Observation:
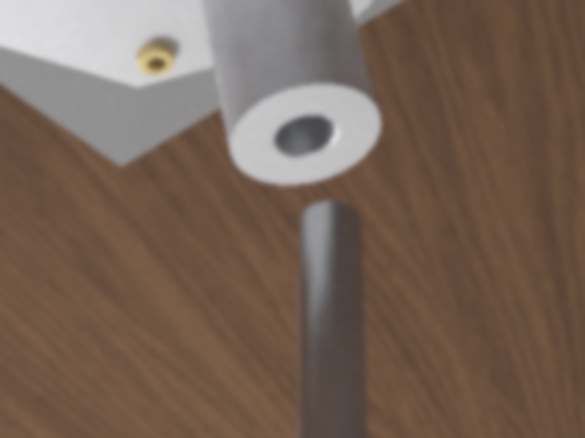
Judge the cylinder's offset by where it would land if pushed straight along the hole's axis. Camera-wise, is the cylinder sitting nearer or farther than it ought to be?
nearer
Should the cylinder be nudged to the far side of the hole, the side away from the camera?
Yes
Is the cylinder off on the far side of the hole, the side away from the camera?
No
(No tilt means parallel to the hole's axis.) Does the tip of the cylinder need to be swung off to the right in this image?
No.
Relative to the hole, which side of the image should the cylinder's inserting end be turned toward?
Left
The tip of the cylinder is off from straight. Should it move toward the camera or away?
toward
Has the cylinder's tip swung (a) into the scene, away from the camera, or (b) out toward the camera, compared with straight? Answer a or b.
a
